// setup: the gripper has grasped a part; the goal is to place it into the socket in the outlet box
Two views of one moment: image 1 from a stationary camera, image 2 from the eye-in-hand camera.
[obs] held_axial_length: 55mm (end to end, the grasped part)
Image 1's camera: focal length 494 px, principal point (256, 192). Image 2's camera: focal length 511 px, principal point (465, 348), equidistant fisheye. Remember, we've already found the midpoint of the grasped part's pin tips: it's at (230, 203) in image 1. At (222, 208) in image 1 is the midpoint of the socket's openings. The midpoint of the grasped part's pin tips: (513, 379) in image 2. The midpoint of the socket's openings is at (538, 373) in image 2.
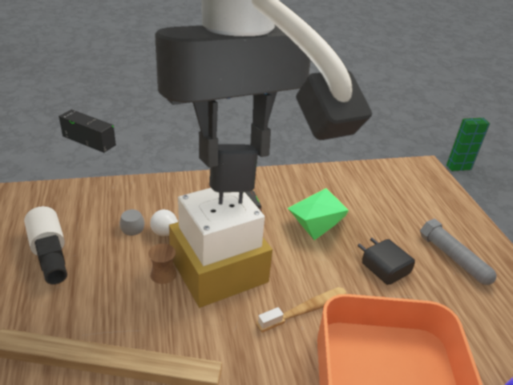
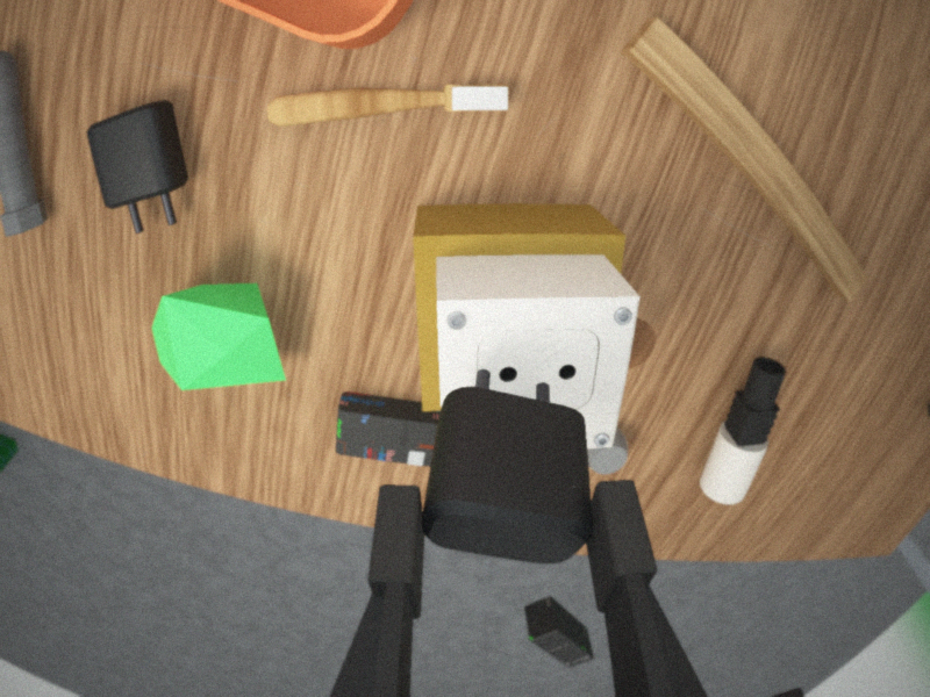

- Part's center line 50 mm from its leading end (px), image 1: (234, 152)
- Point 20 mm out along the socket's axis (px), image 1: (223, 191)
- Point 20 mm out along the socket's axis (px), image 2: (550, 411)
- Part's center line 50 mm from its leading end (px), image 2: (506, 524)
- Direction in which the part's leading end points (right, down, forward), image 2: [0.09, -0.67, 0.74]
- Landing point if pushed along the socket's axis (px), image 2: (512, 375)
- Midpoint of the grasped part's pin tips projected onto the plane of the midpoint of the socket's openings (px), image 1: (230, 205)
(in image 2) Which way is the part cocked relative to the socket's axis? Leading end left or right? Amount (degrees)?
Right, 11.8 degrees
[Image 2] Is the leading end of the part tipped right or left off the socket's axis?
Right
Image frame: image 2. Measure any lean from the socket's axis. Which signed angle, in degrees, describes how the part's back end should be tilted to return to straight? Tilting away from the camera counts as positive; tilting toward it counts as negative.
-9.6°
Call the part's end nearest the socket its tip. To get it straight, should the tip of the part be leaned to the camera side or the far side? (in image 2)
Lean it 9.6° to the far side.
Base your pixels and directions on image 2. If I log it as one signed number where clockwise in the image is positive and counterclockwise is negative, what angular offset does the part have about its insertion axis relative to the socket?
13.1°
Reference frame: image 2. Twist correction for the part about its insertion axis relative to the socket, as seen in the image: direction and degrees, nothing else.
counterclockwise 13.1°
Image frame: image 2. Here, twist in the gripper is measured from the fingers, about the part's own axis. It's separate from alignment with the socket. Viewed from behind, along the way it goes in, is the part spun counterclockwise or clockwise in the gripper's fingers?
clockwise
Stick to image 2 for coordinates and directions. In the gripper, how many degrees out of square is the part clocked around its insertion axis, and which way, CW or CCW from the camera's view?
12.7° CW
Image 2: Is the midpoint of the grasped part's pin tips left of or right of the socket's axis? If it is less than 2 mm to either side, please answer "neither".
Left
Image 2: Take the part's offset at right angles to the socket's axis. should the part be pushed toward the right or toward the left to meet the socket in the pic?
toward the right
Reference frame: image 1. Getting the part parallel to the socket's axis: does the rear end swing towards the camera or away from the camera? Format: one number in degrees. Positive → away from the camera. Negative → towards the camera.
-15.1
